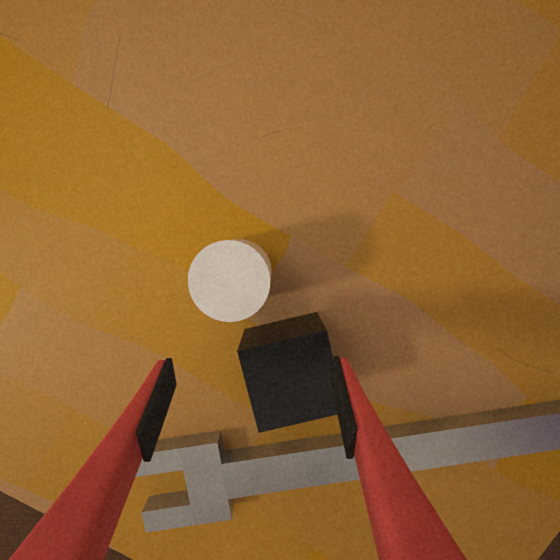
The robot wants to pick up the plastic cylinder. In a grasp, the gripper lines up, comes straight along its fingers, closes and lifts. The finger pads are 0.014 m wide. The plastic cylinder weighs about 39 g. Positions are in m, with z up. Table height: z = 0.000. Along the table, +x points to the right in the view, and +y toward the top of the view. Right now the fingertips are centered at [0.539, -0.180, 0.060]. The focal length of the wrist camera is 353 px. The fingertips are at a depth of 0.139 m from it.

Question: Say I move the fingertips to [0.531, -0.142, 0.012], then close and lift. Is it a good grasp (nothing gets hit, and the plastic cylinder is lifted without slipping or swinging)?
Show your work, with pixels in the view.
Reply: Open fingertips: [182, 265] and [302, 264]
Their height above the table: 0.012 m
Way in: clear.
The fingers overlap it by 0.039 m from their tips.
Width at the pads: 0.034 m
Once gripped, the pads press on it head-on.
Weight: about 39 g
Center of mass: [235, 275]
The pads can hold that.
Answer: Yes

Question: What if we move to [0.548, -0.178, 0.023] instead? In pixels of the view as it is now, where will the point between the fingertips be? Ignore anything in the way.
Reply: [276, 339]

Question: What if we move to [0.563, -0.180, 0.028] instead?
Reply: [305, 344]
